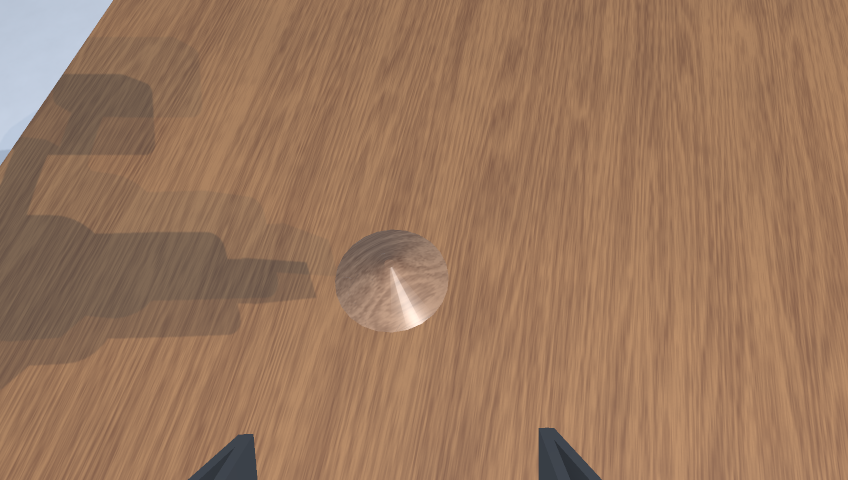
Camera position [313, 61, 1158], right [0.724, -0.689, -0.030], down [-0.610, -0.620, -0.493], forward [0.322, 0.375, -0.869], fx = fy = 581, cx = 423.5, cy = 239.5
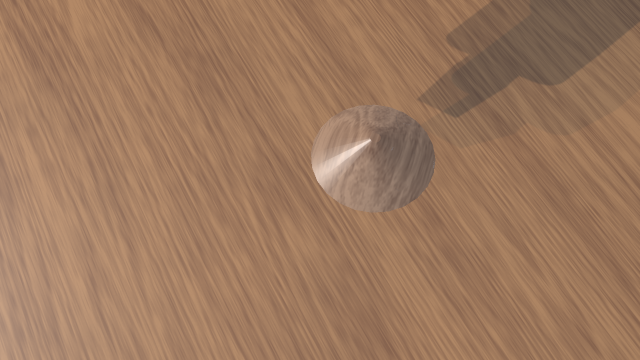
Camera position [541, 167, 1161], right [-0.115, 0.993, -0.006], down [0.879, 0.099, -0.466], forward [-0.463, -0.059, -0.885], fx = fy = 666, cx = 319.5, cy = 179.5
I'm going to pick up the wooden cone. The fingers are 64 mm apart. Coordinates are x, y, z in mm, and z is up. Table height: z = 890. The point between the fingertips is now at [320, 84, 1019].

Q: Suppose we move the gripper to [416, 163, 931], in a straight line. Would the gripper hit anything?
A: No
